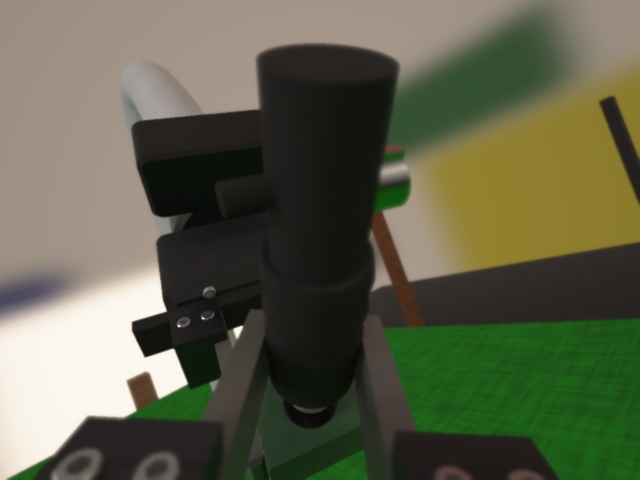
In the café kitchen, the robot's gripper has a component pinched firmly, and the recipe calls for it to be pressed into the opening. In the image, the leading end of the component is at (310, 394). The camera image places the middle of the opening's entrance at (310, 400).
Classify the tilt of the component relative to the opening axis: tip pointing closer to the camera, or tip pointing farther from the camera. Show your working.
Tip at (310, 394)
50 mm back along its center line: (317, 270)
If it were straight, that would be at (308, 259)
The difference has a component of 10.9 px closer to the camera
At about 3.52 px/mm, that's 10.9 / 3.52 = 3.1 mm
Its rear end leans asin(3.1 / 50) = 4° that way, so its tip points farther from the camera
=> farther

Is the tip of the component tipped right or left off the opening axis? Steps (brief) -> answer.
Tip at (310, 394)
50 mm back along its center line: (317, 270)
If it were straight, that would be at (308, 259)
The difference has a component of 7.9 px right
At about 5.28 px/mm, that's 7.9 / 5.28 = 1.5 mm
Its rear end leans asin(1.5 / 50) = 2° that way, so its tip points left
=> left

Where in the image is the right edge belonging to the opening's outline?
(336, 399)

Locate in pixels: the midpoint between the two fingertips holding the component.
(313, 336)

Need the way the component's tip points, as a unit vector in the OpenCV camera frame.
[-0.04, 0.76, 0.65]

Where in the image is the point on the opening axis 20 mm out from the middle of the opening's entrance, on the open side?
(310, 359)

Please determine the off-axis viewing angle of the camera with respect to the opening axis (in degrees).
28°

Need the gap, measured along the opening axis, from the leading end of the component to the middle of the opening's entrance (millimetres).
3.1 mm

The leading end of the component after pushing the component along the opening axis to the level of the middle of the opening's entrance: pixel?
(310, 400)

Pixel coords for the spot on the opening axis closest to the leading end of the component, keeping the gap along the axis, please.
(310, 394)
